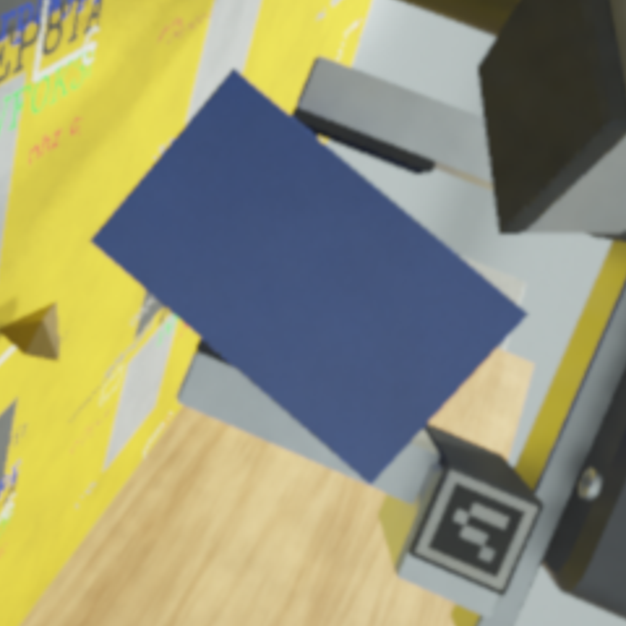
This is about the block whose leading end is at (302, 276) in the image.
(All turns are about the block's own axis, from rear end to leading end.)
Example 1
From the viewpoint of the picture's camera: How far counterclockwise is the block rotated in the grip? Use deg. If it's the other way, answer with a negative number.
-18

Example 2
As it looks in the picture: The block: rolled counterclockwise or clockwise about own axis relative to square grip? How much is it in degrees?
18° clockwise
